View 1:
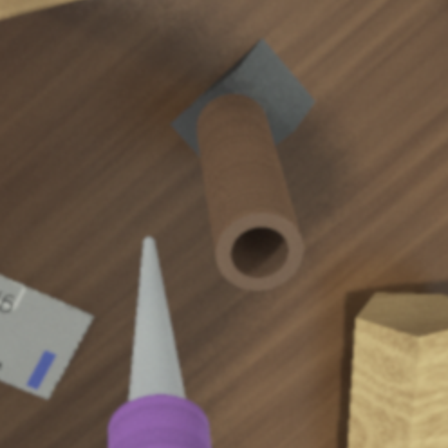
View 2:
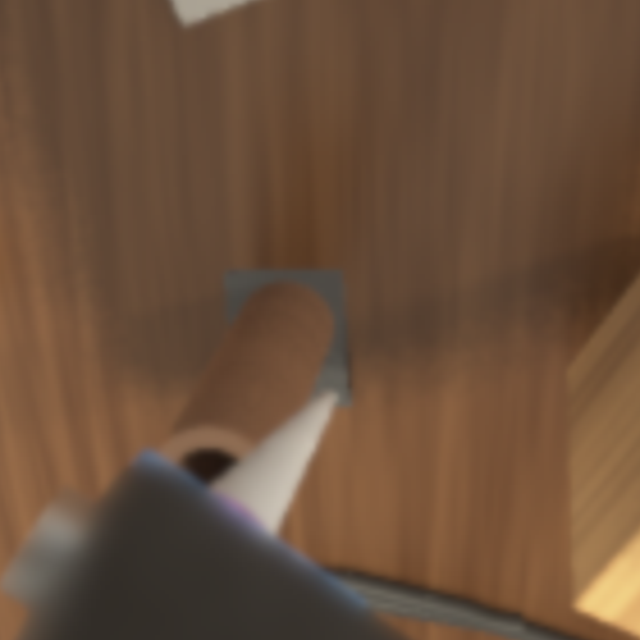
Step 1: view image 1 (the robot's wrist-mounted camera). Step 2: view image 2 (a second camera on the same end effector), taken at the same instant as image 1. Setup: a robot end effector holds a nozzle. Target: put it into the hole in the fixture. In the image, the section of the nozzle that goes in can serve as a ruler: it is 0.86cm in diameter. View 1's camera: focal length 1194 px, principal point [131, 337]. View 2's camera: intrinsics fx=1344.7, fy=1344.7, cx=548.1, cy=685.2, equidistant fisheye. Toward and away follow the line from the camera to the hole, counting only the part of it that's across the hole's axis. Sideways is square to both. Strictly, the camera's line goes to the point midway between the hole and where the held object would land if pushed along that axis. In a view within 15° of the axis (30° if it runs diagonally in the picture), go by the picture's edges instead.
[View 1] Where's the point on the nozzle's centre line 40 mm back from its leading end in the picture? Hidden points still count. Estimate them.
[157, 409]
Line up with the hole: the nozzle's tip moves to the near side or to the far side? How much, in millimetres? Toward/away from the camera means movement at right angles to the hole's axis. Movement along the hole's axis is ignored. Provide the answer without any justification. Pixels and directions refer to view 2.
far side, 17 mm
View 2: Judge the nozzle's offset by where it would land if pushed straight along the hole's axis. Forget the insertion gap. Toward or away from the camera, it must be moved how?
Away from the camera
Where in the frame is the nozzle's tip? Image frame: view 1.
[149, 241]
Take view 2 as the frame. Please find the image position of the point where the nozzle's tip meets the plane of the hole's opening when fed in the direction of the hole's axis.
[331, 390]
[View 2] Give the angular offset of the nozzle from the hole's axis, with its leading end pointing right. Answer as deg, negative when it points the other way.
+7
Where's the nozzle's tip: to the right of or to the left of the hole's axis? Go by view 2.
right
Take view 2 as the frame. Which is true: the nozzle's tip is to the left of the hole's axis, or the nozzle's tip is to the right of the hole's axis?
right
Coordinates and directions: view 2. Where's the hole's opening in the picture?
[211, 485]
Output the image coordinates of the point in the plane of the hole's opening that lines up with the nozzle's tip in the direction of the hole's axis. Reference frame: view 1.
[148, 236]
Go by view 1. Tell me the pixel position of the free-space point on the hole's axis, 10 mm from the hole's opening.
[266, 282]
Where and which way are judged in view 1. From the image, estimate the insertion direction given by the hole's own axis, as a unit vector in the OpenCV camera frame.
[-0.01, -0.54, 0.84]
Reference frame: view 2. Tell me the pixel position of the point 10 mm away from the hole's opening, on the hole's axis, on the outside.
[193, 526]
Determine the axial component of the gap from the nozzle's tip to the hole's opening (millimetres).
2 mm
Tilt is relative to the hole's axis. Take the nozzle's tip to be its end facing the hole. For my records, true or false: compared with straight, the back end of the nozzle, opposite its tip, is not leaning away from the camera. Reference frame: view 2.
True
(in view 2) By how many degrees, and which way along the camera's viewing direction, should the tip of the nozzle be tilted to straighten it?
2° toward the camera
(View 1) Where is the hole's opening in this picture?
[259, 252]
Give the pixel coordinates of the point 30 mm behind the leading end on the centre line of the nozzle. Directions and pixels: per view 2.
[250, 500]
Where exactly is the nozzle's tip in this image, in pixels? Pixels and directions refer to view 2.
[328, 397]
